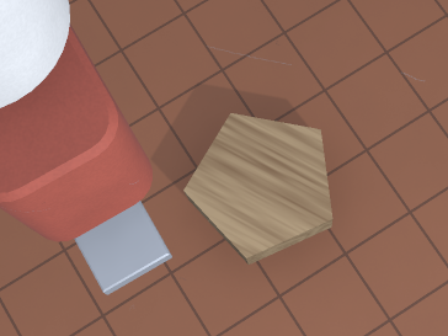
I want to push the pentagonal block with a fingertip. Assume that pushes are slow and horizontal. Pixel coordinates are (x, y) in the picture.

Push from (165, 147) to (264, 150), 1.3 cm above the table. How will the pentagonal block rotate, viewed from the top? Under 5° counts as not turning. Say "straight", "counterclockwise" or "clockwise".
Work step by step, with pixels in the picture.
In the picture, it goes mostly right.
The center of mass is at (263, 186).
The push's line passes above the center of mass.
Pushing right, above the center of mass, turns it clockwise.
Answer: clockwise
